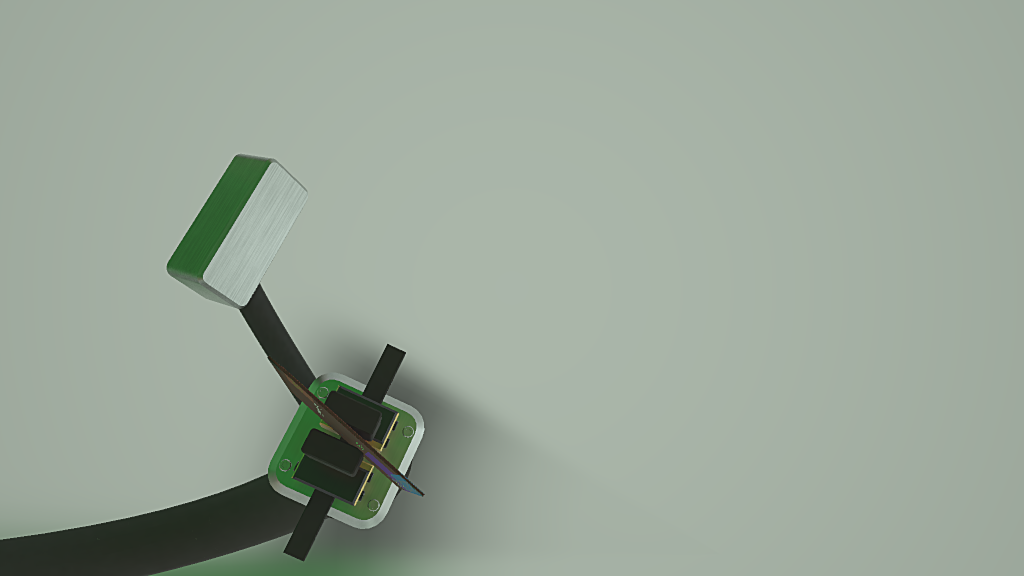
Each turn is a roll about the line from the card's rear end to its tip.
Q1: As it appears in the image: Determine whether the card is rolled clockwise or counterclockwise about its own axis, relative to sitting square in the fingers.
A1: Clockwise
